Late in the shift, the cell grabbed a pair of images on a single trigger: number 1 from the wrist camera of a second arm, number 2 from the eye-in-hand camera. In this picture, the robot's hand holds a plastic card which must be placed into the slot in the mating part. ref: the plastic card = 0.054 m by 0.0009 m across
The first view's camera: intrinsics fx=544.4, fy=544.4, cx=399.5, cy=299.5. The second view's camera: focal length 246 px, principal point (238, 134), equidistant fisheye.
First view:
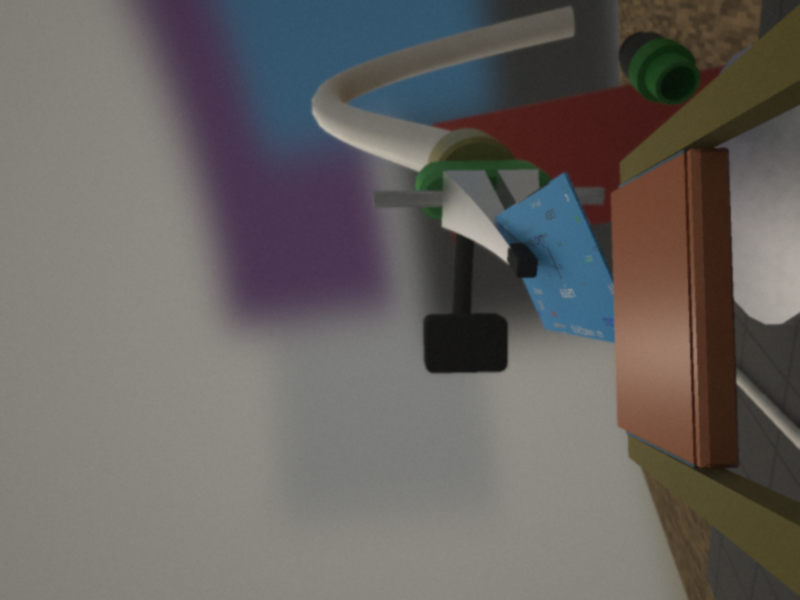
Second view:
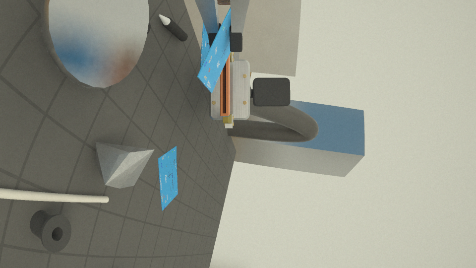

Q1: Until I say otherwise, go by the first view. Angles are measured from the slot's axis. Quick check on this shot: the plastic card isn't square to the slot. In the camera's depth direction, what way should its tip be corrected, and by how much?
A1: Toward the camera, 2°
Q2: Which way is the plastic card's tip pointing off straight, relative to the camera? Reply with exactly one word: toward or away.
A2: away
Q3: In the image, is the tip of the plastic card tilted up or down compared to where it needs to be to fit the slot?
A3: down
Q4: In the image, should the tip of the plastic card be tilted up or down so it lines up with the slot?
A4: up
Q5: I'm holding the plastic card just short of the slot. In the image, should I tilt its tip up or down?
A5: Up
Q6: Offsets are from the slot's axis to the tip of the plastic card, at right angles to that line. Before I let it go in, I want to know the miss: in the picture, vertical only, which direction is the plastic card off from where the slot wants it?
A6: Up
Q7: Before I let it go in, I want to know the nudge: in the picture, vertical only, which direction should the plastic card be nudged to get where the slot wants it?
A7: Down
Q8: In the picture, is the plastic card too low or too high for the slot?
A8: It's too high in the picture.
